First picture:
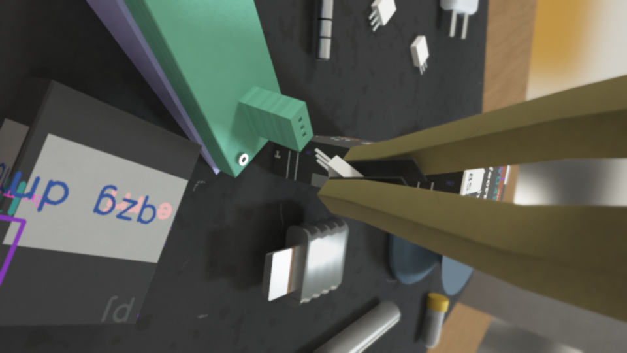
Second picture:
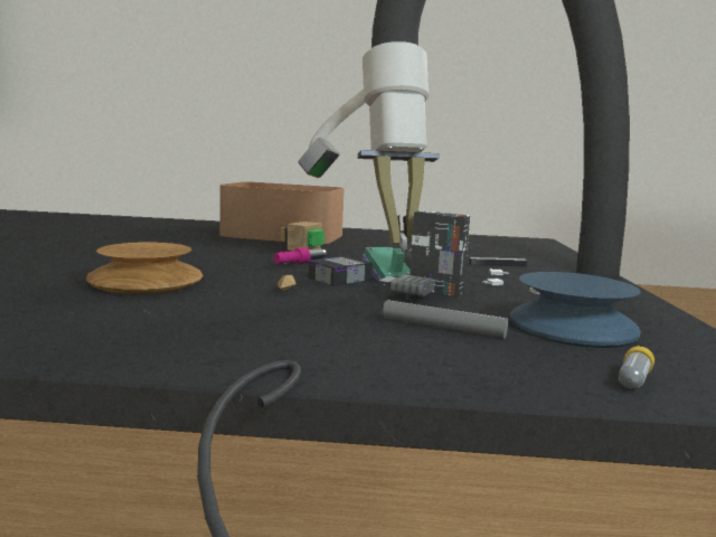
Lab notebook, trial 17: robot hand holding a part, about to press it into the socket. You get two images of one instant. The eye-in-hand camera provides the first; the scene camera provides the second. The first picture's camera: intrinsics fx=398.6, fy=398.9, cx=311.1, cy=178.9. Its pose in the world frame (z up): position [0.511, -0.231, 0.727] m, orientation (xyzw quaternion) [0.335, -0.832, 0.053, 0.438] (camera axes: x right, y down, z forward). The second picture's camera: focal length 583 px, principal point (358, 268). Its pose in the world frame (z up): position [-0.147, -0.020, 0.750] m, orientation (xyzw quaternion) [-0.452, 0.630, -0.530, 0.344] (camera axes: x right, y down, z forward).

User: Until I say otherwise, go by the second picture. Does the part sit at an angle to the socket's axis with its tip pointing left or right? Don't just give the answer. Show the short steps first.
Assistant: Tip at (403, 253)
20 mm back along its center line: (403, 237)
If it were straight, that would be at (405, 235)
The difference has a component of 2.6 px left
At about 0.94 px/mm, that's 2.6 / 0.94 = 2.8 mm
Its rear end leans asin(2.8 / 20) = 8° that way, so its tip points right
So: right

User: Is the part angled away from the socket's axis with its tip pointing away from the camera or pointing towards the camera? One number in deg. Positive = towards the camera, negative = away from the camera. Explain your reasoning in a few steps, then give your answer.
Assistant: If it were straight, the part would be seen about 68° from end-on
It's seen about 55° from end-on
Its rear end leans 68 - 55 = 13° towards the camera, so its tip points away from the camera
So: -13

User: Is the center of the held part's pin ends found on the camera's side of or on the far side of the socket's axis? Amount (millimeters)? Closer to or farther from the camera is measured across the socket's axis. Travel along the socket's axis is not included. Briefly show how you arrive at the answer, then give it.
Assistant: The second picture: tip at (403, 253), socket at (399, 251)
The first picture: tip at (316, 155), socket at (302, 127)
Let g be the gap along the axis, d the offset away from the second picture's camera, and s the offset to the right in the second picture
s ≈ 5.1 mm
In the second picture it looks -1.6 mm out along the axis: 0.93 g + 0.37 d = -1.6
In the first picture it looks 7.4 mm across the axis (down is positive): -0.86 d - 0.52 s = 7.4
Solving: g = 2.9 mm, d = -11.7 mm
So: camera's side, 11.7 mm
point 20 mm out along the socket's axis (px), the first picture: (354, 146)
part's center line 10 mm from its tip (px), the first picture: (337, 171)
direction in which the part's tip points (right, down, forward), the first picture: [-0.70, -0.59, 0.40]
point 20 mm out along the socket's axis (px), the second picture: (401, 234)
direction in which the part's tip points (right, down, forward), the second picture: [0.06, 0.80, 0.59]
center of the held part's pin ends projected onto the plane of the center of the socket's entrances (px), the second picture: (403, 255)
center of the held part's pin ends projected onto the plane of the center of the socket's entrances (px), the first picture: (309, 152)

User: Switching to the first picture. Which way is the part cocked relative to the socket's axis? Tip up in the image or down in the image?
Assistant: up

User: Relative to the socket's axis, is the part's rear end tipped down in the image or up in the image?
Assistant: down
